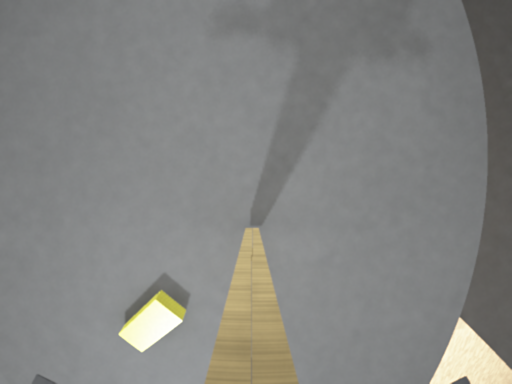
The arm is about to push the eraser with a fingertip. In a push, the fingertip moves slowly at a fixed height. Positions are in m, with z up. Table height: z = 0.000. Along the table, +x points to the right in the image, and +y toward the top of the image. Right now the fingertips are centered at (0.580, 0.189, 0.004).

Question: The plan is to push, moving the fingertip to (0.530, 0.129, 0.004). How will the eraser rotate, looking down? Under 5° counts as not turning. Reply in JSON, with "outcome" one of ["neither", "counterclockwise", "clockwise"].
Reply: {"outcome": "clockwise"}
